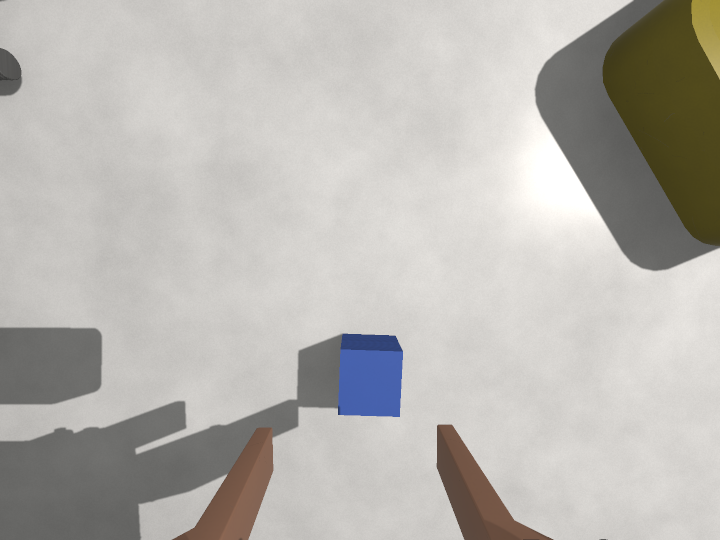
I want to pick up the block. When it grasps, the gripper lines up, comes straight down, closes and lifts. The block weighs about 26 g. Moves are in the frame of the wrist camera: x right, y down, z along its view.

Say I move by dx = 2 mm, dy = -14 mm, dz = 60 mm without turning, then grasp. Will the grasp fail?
No

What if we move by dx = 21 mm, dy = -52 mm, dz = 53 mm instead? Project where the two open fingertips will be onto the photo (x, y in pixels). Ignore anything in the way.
(342, 287) and (453, 286)

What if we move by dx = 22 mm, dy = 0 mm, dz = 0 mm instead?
(337, 449) and (501, 446)

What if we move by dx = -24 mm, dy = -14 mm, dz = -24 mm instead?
(157, 445) and (367, 442)
